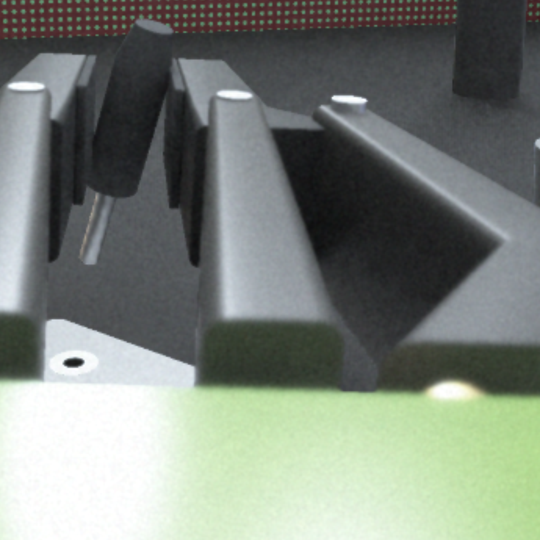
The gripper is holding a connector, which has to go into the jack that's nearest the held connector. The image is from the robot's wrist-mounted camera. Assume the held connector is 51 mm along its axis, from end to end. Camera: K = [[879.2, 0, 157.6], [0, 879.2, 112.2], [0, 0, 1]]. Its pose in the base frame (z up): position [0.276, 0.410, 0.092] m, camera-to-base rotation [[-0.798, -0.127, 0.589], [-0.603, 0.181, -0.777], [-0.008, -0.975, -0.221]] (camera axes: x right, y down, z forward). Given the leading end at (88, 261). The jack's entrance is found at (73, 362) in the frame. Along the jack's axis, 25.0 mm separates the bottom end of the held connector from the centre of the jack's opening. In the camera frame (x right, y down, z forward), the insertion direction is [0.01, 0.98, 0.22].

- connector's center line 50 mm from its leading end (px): (153, 29)
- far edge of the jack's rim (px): (73, 357)
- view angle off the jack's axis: 62 degrees
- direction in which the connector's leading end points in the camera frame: [-0.26, 0.90, 0.36]
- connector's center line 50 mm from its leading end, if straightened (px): (81, 12)
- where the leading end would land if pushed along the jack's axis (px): (91, 374)
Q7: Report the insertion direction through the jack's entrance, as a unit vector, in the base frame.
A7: [0.00, 0.00, -1.00]
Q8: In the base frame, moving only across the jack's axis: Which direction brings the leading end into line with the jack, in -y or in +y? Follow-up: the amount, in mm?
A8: -y, 1 mm
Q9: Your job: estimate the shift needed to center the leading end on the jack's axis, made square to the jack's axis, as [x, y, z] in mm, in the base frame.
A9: [6.2, -1.5, 0.0]
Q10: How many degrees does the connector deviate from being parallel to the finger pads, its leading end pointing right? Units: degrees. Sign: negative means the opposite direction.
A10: -13
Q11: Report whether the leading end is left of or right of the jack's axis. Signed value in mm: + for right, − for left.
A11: +4
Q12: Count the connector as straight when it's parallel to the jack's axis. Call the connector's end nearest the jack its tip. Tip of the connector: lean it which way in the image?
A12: Right
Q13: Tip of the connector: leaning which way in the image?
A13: Left
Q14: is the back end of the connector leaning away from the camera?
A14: no
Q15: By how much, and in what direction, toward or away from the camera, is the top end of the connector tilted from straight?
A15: 10° toward the camera
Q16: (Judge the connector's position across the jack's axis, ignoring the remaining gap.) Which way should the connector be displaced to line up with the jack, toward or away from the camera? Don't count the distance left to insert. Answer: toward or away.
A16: away
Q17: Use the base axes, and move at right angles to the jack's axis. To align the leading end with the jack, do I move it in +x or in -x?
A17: +x
